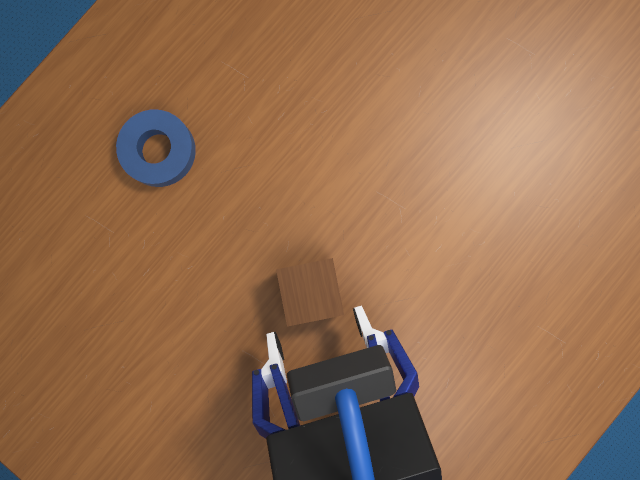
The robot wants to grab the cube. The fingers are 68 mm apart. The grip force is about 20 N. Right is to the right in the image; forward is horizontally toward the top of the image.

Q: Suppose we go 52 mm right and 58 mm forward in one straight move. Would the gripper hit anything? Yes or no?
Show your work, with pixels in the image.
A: Path of the gripper's tip: [316, 326] to [376, 259]
Height above the table: 51 mm to 51 mm
After 15 mm, a finger hits the cube at [290, 325].
Answer: Yes
